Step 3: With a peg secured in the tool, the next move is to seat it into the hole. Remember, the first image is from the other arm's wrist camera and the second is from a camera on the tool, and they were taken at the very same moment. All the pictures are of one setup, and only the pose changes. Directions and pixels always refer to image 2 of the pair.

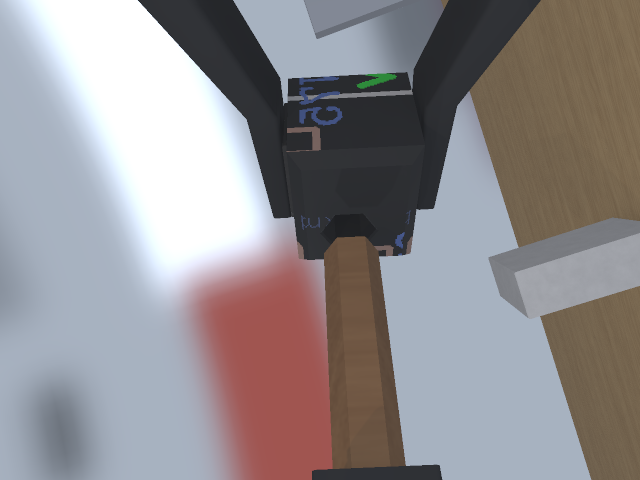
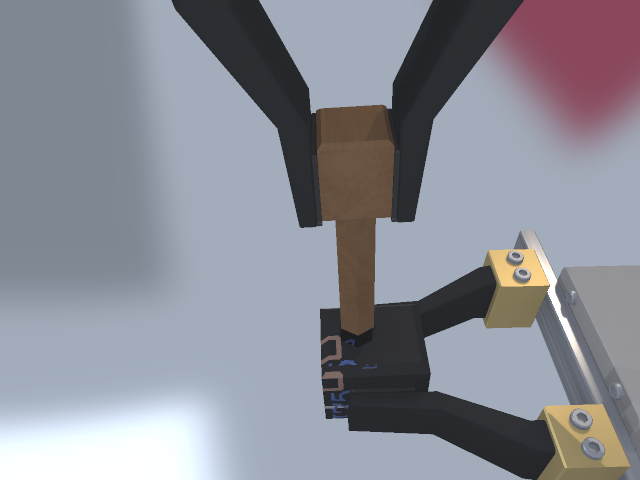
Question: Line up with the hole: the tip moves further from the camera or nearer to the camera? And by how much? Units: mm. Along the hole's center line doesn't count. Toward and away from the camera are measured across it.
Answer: 0.0 mm

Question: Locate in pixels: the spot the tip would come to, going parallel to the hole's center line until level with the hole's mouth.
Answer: [357, 331]

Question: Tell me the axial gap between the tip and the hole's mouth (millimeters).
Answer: 5.5 mm

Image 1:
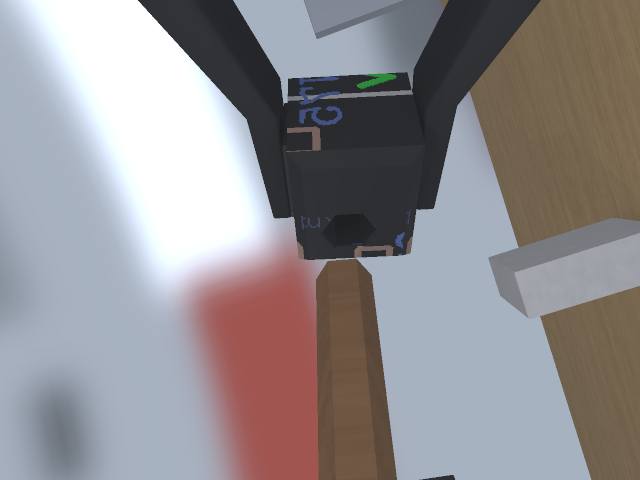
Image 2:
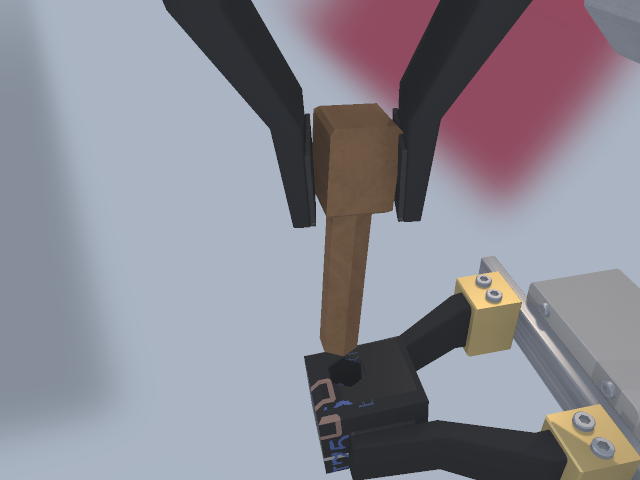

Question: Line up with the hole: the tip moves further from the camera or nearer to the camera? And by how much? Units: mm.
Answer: Nearer, 1.5 mm

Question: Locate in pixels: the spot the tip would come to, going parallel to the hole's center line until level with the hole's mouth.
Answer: [341, 367]

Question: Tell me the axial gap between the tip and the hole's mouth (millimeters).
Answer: 10.5 mm
